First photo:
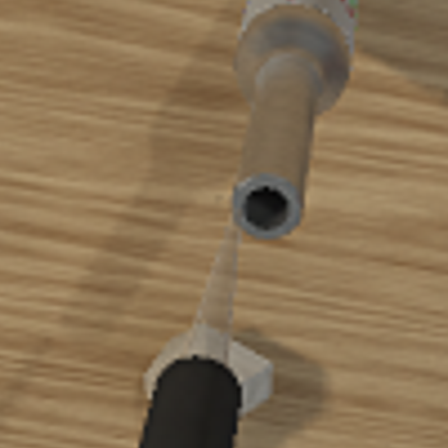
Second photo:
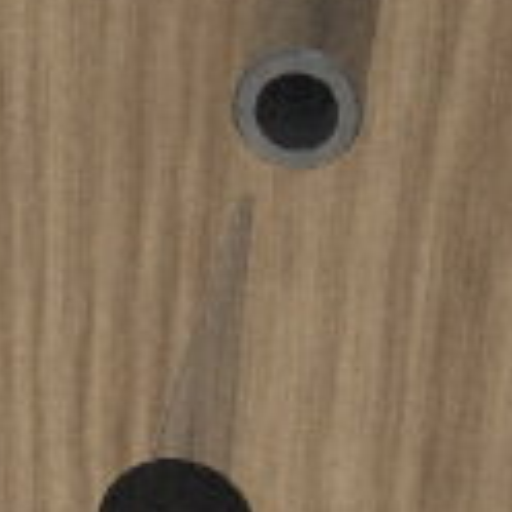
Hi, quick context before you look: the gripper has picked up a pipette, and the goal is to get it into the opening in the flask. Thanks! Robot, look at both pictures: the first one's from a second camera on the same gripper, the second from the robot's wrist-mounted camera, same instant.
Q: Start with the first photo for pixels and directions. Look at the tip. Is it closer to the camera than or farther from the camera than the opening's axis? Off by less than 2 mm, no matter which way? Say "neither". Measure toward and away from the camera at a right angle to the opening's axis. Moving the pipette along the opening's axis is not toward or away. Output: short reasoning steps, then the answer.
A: The first photo: tip at (237,211), opening at (266,208)
The second photo: tip at (245,200), opening at (297,112)
Let g be the gap along the axis, d the offset away from the first photo's camera, and s the offset to the right in the first photo
s ≈ -3.3 mm
In the first photo it looks 0.9 mm out along the axis: 0.42 g + 0.91 d + 0.02 s = 0.9
In the second photo it looks -2.2 mm across the axis (right is positive): 1.0 d - 0.08 s = -2.2
Solving: g = 7.6 mm, d = -2.5 mm
Final answer: closer
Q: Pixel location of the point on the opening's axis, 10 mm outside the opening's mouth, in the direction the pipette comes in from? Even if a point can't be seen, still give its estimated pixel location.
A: (259,244)
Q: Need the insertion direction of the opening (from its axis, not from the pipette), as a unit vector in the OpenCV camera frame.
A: [0.06, -0.51, 0.86]
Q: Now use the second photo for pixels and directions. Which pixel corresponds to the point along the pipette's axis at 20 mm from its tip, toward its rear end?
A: (215,341)
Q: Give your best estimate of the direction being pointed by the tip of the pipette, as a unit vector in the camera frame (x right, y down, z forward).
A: [0.06, -0.52, 0.85]
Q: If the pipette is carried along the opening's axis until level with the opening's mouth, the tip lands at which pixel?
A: (255,153)
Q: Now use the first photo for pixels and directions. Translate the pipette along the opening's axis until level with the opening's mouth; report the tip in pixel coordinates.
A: (242,184)
